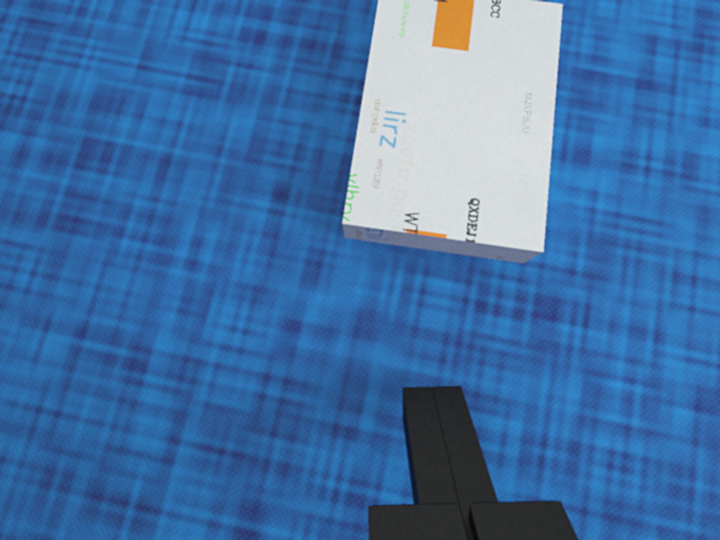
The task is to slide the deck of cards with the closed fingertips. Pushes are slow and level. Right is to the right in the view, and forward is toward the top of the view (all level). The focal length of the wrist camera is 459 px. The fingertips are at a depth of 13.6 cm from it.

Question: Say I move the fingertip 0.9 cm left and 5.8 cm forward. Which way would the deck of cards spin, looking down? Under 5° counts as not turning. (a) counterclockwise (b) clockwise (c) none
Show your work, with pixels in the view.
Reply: The push goes from [430, 397] to [397, 208].
In the view, it goes mostly up.
The center of mass is at [452, 122].
The push's line passes left of the center of mass.
Pushing up, left of the center of mass, turns it clockwise.
Answer: b
